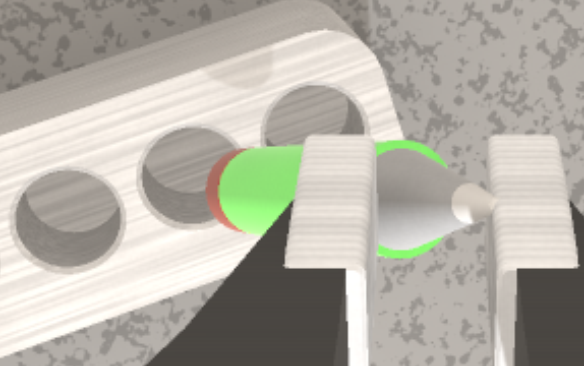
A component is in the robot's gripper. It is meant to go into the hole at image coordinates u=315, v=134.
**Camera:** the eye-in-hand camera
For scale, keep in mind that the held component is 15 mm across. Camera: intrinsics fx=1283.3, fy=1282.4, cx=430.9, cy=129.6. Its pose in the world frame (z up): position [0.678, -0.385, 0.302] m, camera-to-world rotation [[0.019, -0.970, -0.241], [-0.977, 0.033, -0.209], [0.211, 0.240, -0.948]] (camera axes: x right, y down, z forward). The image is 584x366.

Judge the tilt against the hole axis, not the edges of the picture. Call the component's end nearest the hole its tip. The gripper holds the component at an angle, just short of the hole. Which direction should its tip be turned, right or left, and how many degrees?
Right, 16 degrees

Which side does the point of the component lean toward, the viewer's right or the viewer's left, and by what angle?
The viewer's left, 16°

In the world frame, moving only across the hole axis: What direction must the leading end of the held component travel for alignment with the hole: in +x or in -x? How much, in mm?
7 mm +x

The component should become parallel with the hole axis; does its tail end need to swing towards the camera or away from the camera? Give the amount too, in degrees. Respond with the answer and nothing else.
10° away

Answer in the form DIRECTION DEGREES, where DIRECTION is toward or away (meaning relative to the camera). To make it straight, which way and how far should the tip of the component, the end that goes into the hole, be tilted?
toward 10

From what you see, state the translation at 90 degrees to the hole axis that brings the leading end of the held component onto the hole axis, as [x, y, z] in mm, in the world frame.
[6.5, -14.0, 0.0]

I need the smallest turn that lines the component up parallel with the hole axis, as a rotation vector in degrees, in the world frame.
[-12, -15, 0]

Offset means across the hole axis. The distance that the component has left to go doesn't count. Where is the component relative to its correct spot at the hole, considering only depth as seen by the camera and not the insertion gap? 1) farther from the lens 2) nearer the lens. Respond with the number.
1

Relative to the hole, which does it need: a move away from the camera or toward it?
toward

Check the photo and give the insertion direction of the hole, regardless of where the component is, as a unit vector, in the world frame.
[0.00, 0.00, -1.00]

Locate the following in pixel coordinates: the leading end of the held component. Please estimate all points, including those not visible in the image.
(245, 189)

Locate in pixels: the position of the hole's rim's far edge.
(332, 179)

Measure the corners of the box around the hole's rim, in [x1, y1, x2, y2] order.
[265, 86, 364, 182]

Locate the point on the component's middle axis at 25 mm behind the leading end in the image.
(288, 192)

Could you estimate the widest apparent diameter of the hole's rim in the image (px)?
100

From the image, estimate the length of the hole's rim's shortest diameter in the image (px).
95

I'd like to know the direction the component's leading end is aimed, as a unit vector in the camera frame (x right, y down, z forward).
[-0.40, 0.03, 0.91]

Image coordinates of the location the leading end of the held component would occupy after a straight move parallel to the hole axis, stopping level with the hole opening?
(241, 171)

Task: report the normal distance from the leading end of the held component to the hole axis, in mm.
15
